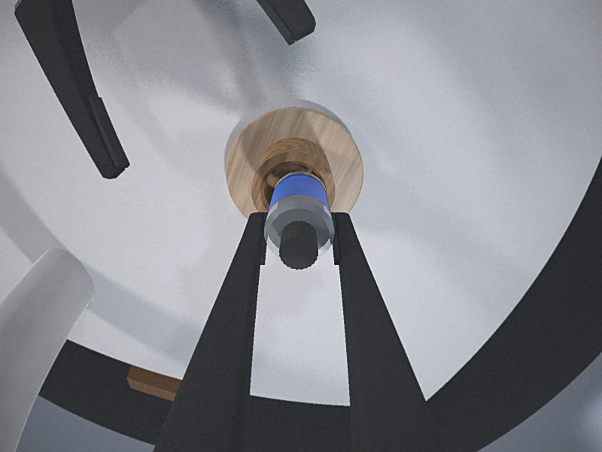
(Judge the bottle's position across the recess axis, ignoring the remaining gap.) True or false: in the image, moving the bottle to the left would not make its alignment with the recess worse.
True

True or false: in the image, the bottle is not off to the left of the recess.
True

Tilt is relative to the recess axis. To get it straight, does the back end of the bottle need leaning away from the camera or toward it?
Away from the camera

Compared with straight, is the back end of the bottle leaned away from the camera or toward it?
Toward the camera

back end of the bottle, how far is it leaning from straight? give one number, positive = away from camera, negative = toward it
-3°
